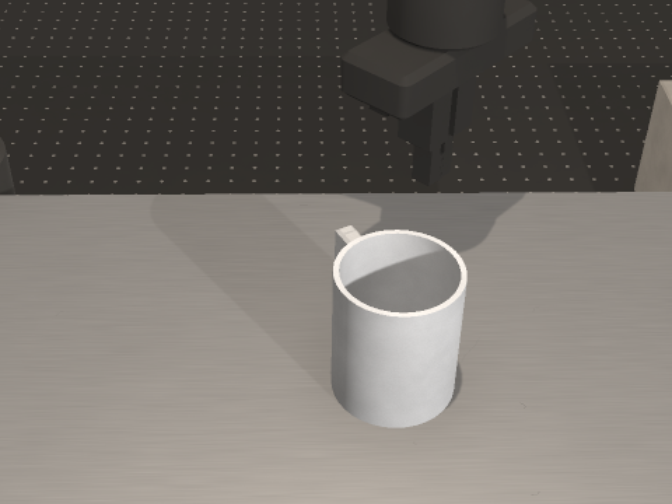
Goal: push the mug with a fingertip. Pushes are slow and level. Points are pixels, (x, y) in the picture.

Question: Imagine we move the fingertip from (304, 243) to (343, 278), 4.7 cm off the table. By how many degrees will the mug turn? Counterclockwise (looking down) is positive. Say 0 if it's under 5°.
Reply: 0
